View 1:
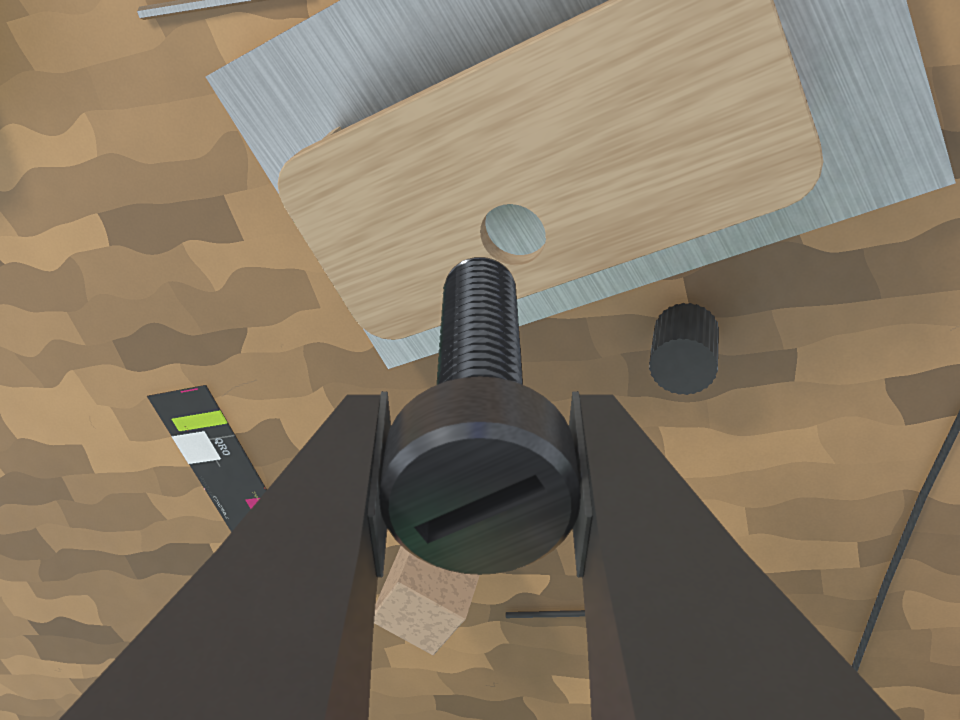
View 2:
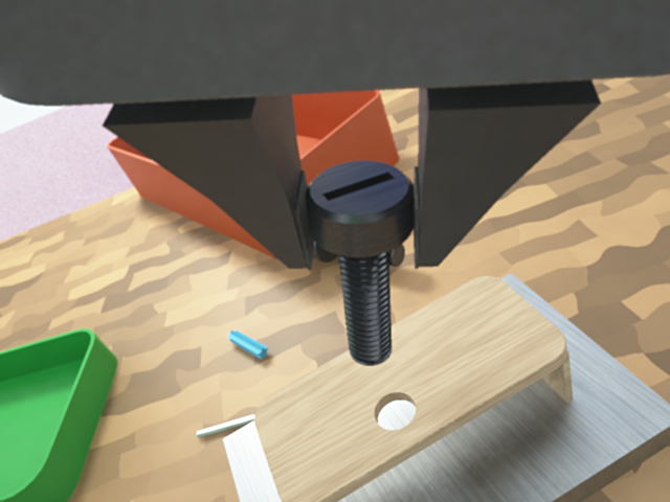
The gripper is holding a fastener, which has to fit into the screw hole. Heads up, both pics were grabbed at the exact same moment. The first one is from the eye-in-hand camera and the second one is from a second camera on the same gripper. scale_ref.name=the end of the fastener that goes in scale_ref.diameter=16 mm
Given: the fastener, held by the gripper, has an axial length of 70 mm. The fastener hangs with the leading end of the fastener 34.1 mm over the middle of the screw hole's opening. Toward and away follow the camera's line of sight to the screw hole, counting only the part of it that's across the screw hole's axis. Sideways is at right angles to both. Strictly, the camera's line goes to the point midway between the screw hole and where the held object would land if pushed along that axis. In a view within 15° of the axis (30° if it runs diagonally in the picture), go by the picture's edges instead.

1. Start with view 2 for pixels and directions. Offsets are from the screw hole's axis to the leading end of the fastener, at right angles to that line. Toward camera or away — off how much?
3 mm away from the camera.
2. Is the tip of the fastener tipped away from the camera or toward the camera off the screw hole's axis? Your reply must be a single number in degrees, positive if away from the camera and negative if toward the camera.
3.9
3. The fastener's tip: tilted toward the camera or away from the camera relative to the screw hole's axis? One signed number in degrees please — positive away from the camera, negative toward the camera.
3.9
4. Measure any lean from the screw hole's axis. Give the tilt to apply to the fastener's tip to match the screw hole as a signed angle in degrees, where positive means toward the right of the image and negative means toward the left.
+13.1°
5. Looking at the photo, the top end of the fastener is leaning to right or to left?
right
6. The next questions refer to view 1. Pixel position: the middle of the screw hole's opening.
[512, 235]
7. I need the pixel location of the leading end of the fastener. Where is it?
[479, 288]
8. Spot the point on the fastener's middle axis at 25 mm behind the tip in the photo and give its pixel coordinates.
[479, 350]
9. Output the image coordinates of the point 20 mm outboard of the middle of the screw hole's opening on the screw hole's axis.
[494, 272]
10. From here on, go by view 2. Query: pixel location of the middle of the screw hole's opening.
[394, 410]
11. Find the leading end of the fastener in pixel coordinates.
[370, 349]
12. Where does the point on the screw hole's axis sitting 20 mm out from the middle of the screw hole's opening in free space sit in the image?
[381, 380]
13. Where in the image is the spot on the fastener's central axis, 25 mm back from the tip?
[366, 300]
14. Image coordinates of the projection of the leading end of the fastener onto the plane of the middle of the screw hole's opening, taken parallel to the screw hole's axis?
[394, 402]
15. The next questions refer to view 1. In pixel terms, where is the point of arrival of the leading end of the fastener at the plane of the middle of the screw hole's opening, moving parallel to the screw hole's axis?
[512, 222]
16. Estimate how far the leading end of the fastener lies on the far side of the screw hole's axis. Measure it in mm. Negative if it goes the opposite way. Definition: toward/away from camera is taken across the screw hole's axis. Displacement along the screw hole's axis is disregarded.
-3
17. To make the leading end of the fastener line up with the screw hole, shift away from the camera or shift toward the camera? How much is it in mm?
3 mm away
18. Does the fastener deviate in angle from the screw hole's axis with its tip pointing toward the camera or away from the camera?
away
